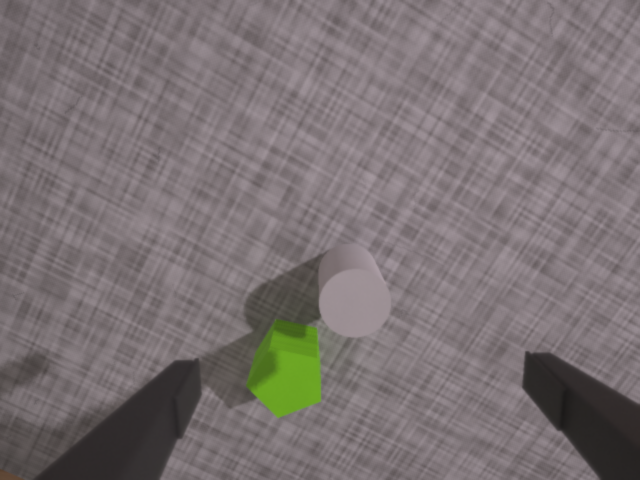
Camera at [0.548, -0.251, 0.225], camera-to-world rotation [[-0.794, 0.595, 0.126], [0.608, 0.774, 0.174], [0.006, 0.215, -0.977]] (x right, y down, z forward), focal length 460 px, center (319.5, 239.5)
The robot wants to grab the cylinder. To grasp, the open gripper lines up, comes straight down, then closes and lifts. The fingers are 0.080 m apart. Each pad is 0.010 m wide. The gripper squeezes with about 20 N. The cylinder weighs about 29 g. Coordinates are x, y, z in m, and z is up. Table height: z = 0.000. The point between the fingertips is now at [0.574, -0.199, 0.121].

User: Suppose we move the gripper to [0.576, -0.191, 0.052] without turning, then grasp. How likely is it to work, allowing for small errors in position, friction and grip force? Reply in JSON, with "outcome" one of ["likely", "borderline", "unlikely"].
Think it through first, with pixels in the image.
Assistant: Open fingertips: [251, 305] and [452, 301]
Their height above the table: 0.052 m
Way in: clear.
Between the pads: nothing. They close 0.006 m short of it.
Answer: {"outcome": "unlikely"}

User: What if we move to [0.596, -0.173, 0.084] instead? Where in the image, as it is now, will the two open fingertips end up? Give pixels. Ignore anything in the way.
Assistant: [226, 414] and [461, 409]

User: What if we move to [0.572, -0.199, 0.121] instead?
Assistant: [204, 373] and [527, 366]

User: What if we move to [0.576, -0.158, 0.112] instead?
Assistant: [294, 470] and [577, 464]

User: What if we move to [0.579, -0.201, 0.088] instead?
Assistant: [207, 328] and [458, 323]

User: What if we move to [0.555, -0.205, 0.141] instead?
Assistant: [225, 352] and [629, 344]

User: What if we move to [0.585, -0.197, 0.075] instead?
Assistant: [210, 333] and [440, 328]
